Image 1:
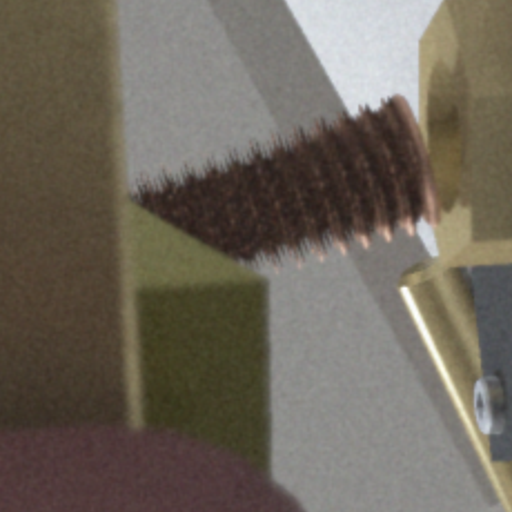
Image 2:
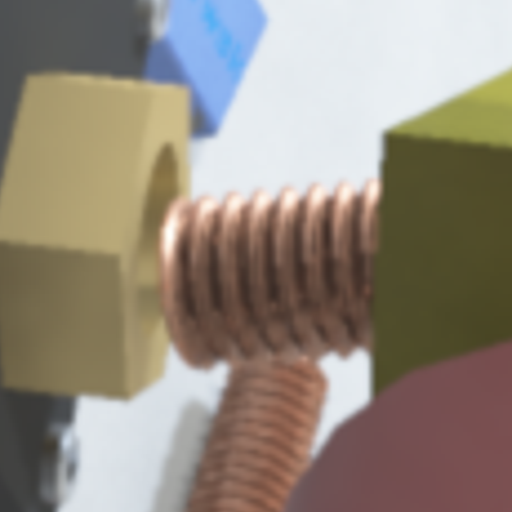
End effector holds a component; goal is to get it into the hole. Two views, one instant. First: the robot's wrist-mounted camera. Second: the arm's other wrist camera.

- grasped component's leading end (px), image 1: (420,158)
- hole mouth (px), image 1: (442,136)
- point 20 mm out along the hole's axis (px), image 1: (210,152)
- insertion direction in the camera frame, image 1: [1.00, -0.07, -0.04]
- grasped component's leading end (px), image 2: (184,284)
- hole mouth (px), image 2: (158,239)
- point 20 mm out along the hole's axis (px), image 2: (444,270)
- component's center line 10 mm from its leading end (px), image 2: (327,271)
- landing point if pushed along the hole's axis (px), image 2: (141,280)
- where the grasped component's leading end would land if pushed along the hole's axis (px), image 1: (456,156)
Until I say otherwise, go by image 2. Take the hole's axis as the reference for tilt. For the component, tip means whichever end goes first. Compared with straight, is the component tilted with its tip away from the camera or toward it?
It's tilted with its tip away from the camera.
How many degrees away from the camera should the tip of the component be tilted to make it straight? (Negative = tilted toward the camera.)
-8°
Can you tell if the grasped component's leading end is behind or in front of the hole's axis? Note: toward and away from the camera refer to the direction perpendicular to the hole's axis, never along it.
in front
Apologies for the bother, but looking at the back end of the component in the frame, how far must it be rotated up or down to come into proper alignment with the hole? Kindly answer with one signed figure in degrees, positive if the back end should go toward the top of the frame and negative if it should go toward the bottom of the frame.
-11°
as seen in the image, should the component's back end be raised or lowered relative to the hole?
it should be lowered.
